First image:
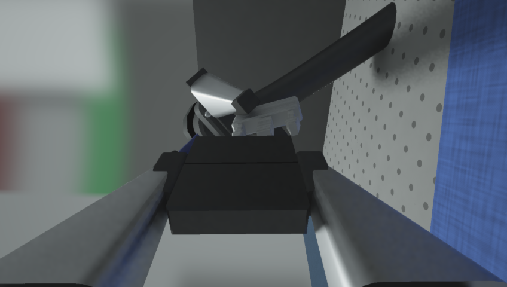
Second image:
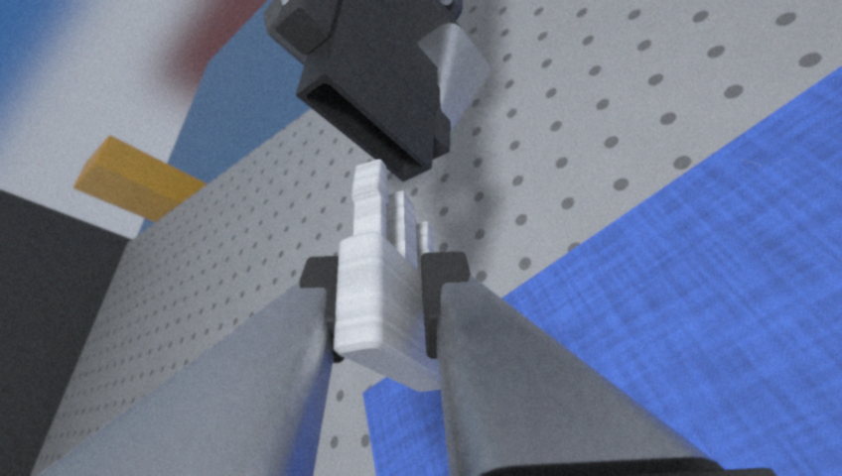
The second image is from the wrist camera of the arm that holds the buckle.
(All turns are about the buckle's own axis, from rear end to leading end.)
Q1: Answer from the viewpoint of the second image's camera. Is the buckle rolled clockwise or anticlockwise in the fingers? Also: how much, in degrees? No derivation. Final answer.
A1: 23° anticlockwise
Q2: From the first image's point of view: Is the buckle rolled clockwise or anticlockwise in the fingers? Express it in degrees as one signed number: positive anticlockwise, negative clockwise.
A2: -23
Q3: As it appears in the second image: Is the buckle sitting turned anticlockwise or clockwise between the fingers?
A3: Anticlockwise
